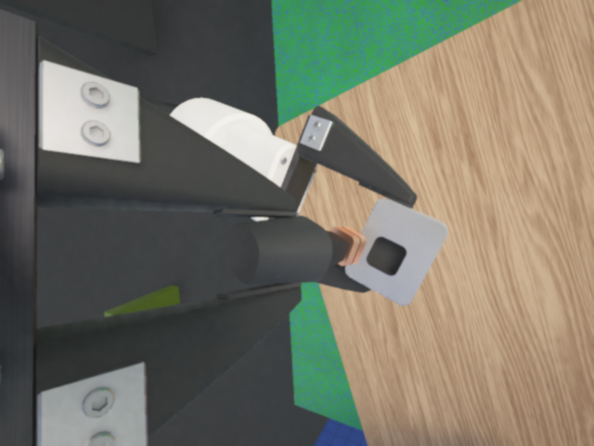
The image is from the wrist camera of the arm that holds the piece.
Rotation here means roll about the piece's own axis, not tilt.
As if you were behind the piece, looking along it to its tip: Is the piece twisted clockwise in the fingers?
yes

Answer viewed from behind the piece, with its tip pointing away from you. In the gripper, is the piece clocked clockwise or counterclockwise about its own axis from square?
clockwise
